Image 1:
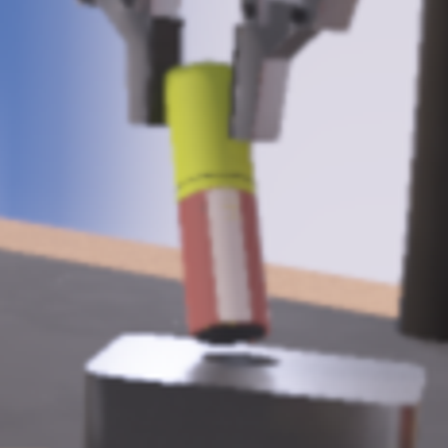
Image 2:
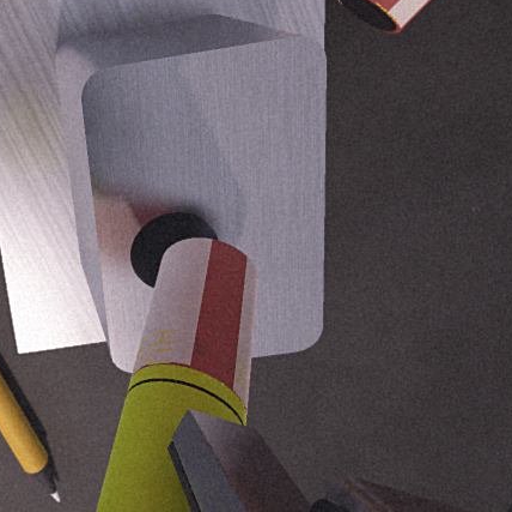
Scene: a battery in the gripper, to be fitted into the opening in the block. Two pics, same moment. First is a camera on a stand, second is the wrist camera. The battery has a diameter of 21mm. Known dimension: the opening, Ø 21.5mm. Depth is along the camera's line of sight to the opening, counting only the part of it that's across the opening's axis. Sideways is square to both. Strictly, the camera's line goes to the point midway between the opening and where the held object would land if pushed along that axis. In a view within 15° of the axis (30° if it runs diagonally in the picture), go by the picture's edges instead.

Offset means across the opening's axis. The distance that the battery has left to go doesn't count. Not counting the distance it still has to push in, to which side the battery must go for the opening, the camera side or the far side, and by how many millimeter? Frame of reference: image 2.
To the camera side, 4.3 mm.

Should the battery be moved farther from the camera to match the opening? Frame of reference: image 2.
No
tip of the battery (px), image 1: [230, 335]
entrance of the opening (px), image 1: [240, 358]
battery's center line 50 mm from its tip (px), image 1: [212, 150]
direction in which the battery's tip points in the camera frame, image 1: [0.11, 0.98, -0.15]
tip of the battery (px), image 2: [208, 271]
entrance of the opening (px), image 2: [174, 252]
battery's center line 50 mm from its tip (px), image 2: [172, 476]
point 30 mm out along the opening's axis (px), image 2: [222, 326]
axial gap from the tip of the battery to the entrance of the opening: 6.9 mm
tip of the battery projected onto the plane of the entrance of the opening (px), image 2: [197, 256]
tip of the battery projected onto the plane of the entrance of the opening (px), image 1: [228, 361]

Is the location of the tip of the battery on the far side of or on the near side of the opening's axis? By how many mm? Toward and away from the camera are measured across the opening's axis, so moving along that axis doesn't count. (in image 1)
near side, 5.2 mm

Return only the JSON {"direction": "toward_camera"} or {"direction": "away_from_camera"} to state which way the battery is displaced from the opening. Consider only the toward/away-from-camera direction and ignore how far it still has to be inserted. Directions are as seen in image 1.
{"direction": "toward_camera"}

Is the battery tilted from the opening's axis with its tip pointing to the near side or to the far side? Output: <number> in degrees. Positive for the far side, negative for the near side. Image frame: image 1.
-29

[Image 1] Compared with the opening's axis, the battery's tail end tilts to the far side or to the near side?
far side
